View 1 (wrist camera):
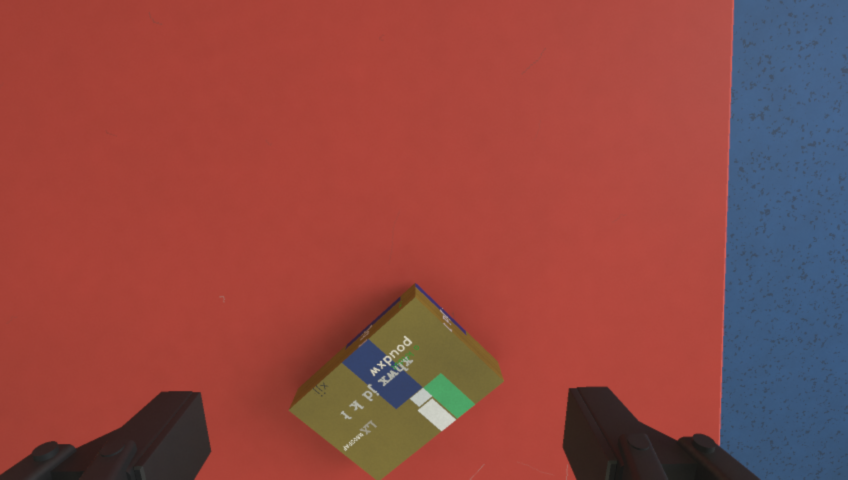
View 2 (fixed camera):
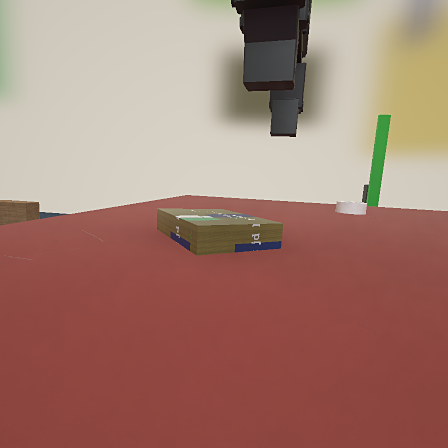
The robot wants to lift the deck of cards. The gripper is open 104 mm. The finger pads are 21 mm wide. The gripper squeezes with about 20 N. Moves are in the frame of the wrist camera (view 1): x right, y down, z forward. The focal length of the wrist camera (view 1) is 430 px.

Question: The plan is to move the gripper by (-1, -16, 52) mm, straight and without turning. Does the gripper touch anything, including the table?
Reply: No.
